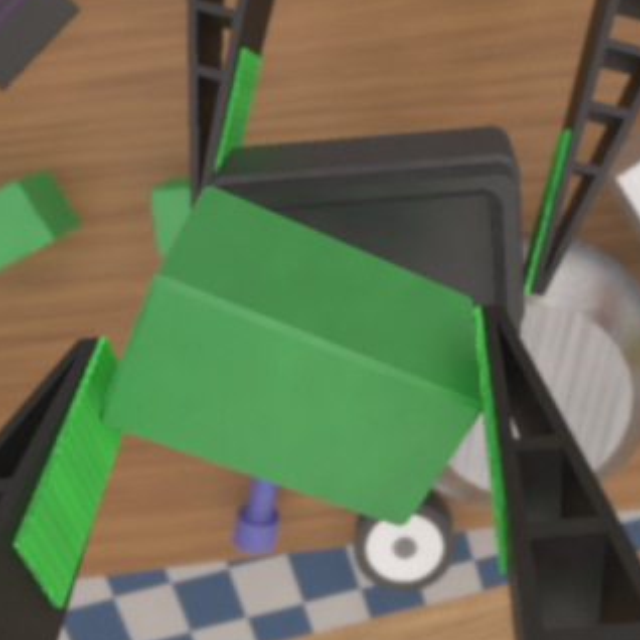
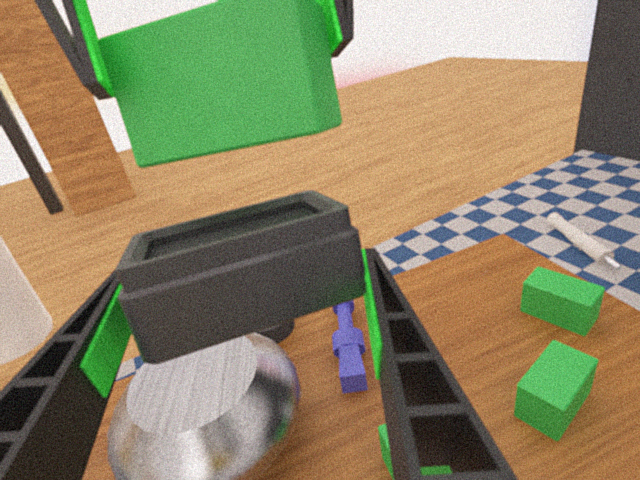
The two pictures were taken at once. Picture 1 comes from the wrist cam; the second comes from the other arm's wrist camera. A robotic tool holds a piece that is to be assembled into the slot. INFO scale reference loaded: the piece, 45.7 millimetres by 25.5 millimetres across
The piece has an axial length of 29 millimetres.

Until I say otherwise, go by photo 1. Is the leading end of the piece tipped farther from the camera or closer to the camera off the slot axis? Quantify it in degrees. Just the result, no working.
1° closer
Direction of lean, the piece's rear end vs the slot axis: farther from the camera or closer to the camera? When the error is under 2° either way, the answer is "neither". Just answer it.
neither
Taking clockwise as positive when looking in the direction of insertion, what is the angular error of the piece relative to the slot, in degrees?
32°
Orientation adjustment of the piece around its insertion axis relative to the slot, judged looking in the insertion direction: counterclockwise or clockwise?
counterclockwise
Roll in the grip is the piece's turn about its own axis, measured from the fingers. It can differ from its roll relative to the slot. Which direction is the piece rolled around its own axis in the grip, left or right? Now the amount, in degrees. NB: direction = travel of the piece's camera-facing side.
32° right
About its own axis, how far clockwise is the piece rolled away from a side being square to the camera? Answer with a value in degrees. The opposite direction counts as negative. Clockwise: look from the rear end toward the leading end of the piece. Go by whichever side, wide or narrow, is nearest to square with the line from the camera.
+13
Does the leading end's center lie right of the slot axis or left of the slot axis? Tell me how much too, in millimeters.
8.6 mm left
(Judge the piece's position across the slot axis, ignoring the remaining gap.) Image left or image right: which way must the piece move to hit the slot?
Image right
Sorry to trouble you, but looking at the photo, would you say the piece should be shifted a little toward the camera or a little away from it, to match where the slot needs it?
away
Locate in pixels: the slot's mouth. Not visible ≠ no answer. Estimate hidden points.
[369, 274]
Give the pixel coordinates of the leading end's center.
[314, 303]
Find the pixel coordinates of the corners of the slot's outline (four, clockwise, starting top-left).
[231, 219], [491, 198], [498, 324], [258, 343]
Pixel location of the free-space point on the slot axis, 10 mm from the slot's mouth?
[367, 301]
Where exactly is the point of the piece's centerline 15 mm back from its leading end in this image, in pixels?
[303, 357]
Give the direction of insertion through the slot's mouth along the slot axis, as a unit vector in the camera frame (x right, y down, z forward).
[-0.03, -0.46, 0.89]
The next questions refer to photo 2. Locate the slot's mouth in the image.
[232, 221]
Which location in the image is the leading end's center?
[245, 146]
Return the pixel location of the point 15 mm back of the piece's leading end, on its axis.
[229, 82]
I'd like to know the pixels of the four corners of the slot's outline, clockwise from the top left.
[147, 233], [301, 194], [328, 208], [137, 260]
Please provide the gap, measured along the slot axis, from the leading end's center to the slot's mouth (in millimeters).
18.8
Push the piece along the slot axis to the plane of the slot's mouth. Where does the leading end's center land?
[262, 218]
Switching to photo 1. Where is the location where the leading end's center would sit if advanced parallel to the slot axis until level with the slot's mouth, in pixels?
[325, 252]
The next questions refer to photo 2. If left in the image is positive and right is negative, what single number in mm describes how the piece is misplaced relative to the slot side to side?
-7.9 mm
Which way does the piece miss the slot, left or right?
right
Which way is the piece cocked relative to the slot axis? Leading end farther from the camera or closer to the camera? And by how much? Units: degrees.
1° closer
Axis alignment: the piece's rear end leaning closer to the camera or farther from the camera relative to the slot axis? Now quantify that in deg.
1° farther
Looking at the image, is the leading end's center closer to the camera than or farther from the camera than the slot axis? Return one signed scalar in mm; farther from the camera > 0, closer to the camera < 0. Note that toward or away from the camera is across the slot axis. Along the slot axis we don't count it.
-4.6
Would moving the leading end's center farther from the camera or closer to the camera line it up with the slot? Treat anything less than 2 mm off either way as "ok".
farther
